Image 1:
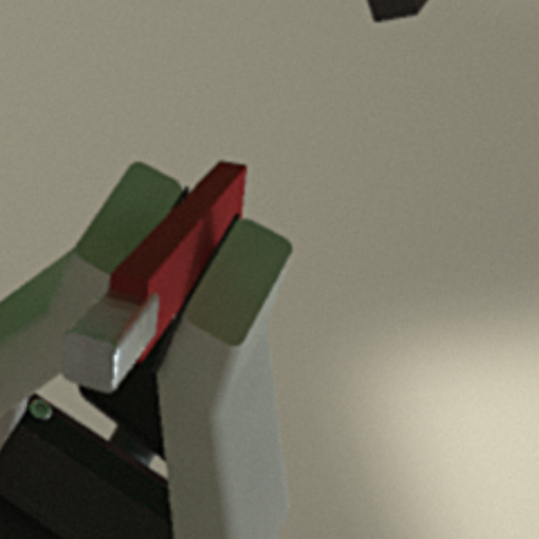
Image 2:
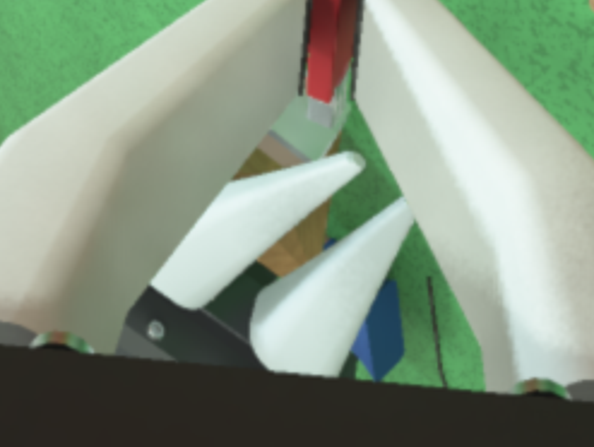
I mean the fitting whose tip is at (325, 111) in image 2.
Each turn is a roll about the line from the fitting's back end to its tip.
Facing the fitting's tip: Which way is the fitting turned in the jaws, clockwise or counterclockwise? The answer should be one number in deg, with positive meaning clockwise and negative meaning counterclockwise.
-19

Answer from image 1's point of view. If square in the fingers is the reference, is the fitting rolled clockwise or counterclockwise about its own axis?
counterclockwise

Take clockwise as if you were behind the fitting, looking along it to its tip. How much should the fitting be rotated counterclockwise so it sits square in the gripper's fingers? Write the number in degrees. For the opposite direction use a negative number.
19

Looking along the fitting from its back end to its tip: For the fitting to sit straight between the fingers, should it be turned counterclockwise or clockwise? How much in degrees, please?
counterclockwise, 19°
